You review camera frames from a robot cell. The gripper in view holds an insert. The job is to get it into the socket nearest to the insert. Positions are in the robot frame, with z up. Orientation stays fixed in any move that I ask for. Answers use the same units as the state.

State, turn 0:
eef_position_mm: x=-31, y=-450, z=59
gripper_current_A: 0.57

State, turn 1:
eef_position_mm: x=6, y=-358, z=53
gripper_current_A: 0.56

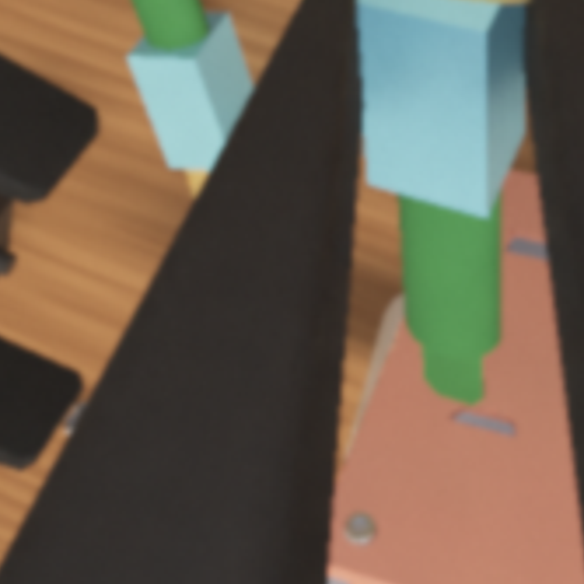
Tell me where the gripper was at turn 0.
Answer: x=-31, y=-450, z=59
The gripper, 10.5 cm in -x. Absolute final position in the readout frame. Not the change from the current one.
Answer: x=-99, y=-358, z=53
